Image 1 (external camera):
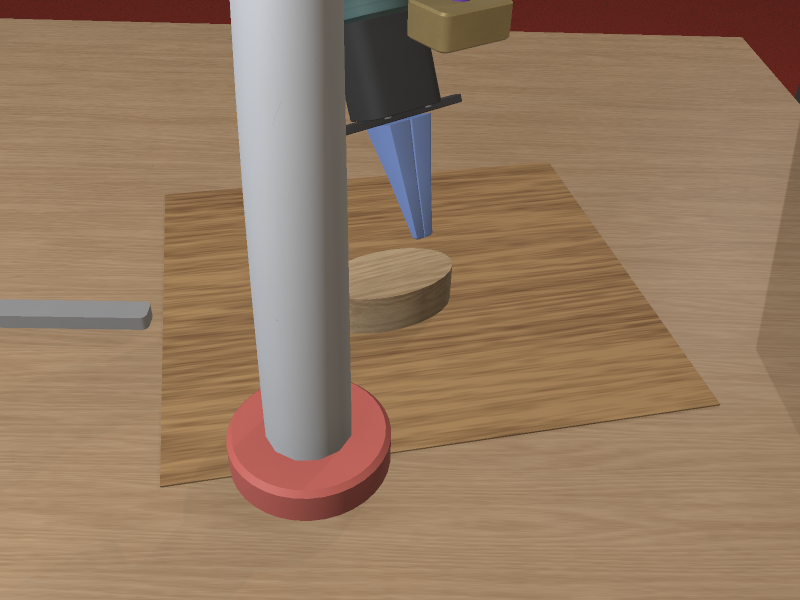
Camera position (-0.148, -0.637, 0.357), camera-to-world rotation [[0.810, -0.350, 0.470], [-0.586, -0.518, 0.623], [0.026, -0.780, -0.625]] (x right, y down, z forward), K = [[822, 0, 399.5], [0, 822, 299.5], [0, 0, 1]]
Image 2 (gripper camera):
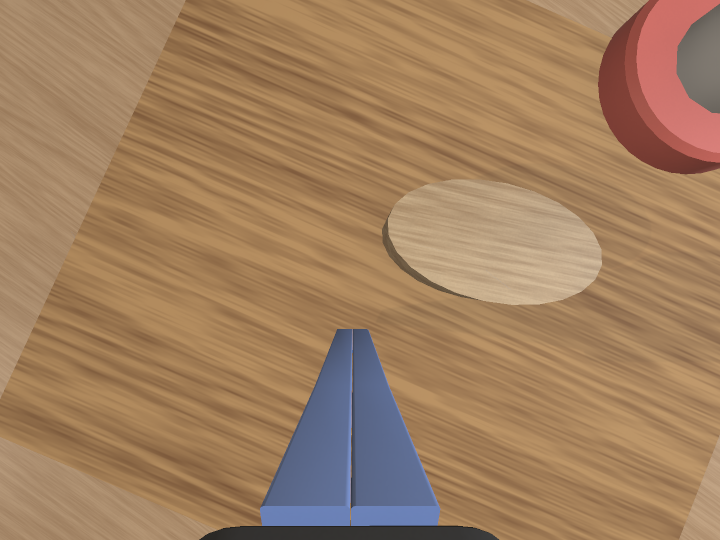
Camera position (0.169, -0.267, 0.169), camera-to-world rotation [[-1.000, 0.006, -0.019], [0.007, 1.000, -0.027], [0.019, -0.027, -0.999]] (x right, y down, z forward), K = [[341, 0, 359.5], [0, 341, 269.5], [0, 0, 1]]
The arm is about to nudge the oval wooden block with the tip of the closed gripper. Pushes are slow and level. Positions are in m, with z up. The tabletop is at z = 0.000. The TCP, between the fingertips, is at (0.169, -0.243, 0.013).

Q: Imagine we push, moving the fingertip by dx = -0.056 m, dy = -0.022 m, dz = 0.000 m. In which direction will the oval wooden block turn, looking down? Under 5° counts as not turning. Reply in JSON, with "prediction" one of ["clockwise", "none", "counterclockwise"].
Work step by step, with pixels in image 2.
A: The push goes from (352, 333) to (474, 284).
In image 2, it goes mostly right.
The center of mass is at (482, 245).
The push's line passes below the center of mass.
Pushing right, below the center of mass, turns it counterclockwise.
Answer: {"prediction": "counterclockwise"}
